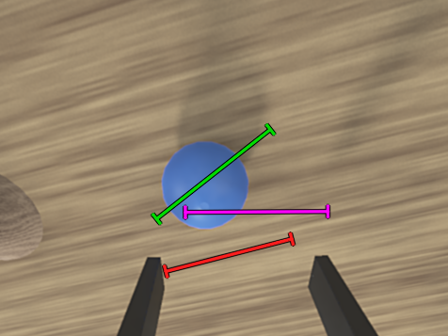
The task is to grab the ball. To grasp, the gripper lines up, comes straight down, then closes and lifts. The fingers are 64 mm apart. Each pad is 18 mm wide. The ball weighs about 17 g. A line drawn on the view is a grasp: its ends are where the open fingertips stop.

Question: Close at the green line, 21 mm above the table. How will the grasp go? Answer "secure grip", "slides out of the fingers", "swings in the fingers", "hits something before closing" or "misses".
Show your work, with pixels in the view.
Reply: Open fingertips: (156, 218) and (270, 129)
Way in: clear.
The fingers overlap it by 17 mm from their tips.
Width at the pads: 37 mm
Once gripped, the pads press on it about 10° from head-on.
Weight: about 17 g
Center of mass: (205, 185), 3 mm horizontally from the middle of where it's gripped
The pads can hold that.
Answer: secure grip
